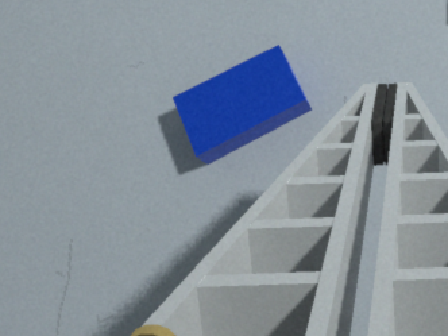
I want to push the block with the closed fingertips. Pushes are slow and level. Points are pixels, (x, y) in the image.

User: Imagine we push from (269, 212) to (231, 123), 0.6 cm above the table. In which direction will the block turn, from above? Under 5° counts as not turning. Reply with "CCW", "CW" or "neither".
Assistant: CW
